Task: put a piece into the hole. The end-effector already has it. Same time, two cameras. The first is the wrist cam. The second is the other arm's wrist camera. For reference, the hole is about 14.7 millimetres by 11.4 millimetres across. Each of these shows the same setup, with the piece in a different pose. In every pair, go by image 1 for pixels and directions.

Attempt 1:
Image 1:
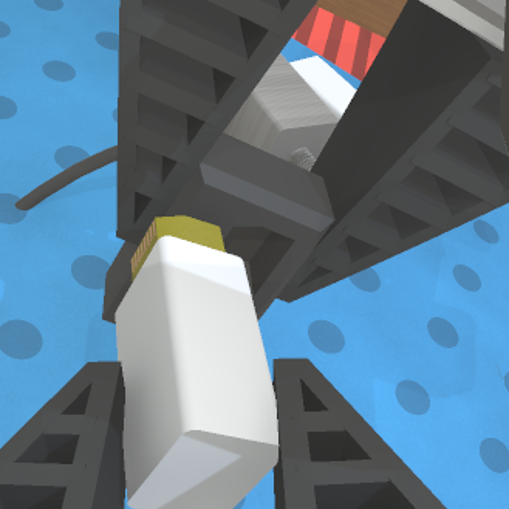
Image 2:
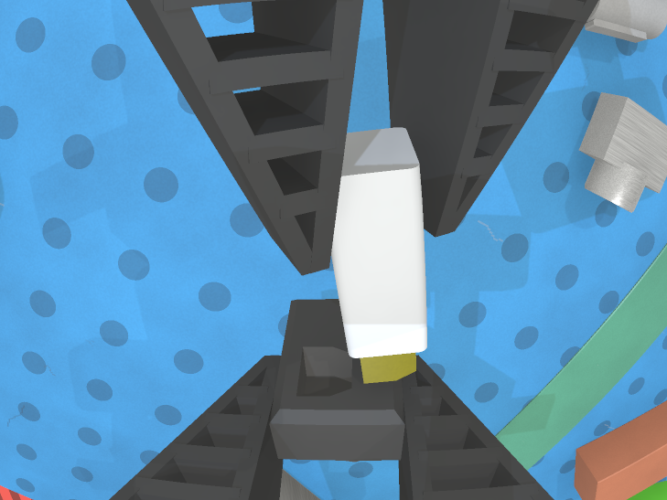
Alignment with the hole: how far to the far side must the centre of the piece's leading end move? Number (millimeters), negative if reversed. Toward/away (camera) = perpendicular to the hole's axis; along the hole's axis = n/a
5.0

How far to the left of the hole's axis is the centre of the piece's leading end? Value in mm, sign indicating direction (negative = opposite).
13.0
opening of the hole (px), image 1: [246, 258]
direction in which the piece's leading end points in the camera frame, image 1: [-0.08, -0.62, 0.78]

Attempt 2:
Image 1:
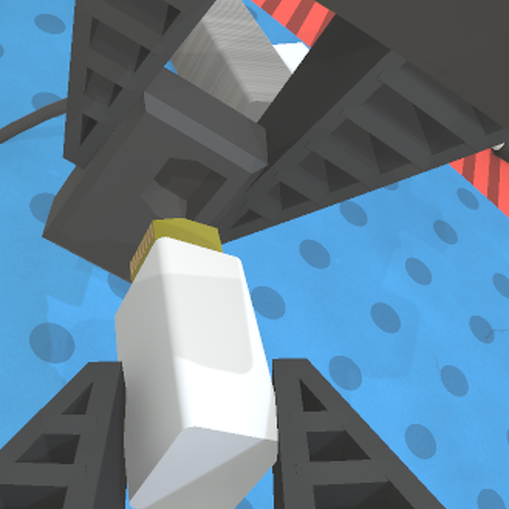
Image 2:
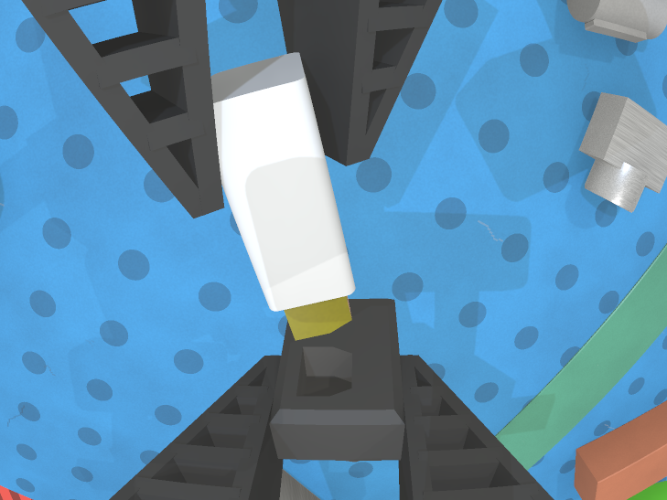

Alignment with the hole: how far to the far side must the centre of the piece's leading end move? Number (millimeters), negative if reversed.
-1.7

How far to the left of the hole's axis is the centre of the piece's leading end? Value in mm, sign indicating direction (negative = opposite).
0.8
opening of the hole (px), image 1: [180, 191]
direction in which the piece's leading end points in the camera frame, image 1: [-0.09, -0.61, 0.79]

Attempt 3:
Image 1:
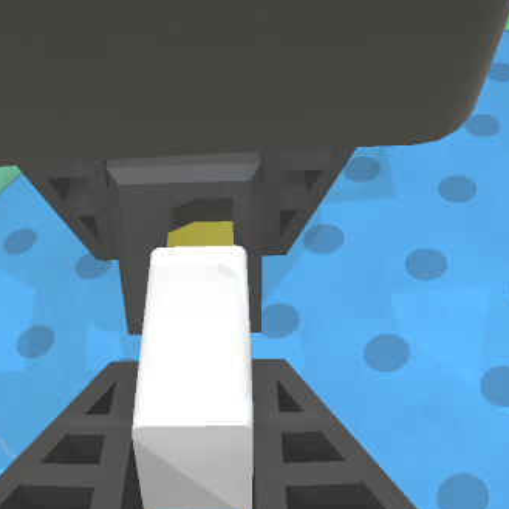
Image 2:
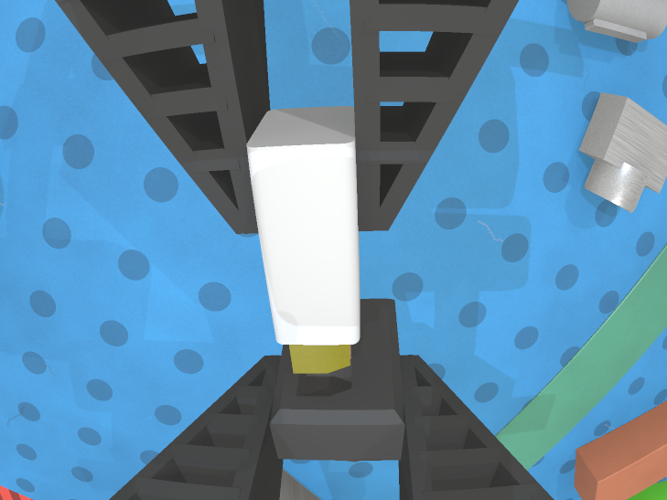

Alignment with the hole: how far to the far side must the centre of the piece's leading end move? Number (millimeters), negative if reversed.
0.0

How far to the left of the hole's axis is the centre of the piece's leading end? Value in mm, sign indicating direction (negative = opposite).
0.0
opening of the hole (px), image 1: [202, 232]
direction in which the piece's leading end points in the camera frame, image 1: [0.06, -0.57, 0.82]
